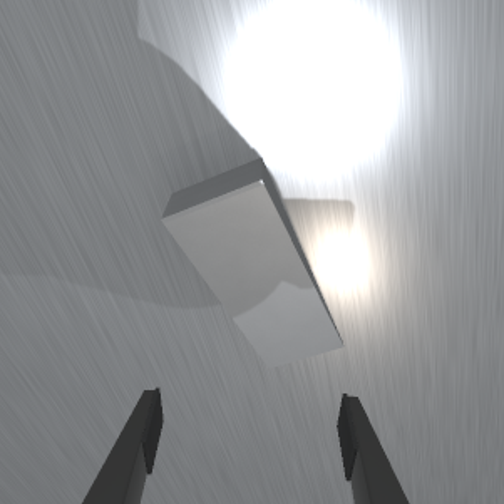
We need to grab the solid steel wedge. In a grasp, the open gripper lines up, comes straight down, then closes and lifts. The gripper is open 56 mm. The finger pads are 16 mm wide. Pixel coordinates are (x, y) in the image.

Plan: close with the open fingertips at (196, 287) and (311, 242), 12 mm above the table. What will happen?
It's held firmly, and lifts cleanly.
